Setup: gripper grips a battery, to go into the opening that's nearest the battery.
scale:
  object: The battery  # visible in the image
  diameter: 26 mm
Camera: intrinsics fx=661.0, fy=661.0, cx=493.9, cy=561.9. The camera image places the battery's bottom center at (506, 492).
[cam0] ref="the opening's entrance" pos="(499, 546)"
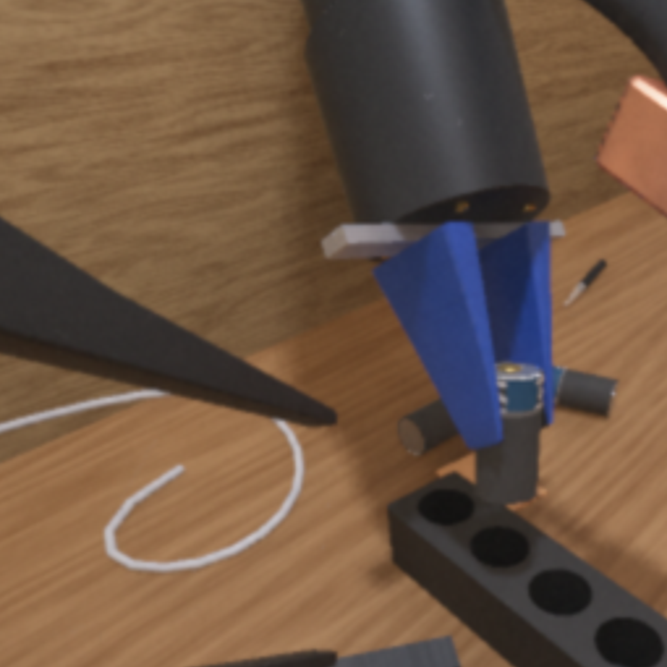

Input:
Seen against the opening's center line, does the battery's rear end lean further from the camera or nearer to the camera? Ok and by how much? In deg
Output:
15.4 deg further
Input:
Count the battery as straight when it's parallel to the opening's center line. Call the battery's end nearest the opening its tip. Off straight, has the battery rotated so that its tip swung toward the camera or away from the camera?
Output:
Toward the camera
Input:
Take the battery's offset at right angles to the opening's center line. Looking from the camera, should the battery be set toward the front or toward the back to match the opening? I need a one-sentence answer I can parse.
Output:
It should be set toward the back.
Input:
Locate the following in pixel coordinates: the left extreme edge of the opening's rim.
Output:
(469, 544)
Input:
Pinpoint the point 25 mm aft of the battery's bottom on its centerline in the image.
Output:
(507, 433)
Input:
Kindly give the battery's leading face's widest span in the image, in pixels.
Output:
63
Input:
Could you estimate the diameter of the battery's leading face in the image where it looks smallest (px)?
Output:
24
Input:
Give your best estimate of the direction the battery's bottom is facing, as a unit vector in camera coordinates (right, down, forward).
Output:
[-0.02, 0.88, 0.48]
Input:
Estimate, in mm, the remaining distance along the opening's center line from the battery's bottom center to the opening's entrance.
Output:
40.0 mm
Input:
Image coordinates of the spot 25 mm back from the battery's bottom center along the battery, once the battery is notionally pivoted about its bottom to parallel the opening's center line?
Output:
(509, 441)
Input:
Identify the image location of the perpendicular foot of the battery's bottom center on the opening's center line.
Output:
(504, 477)
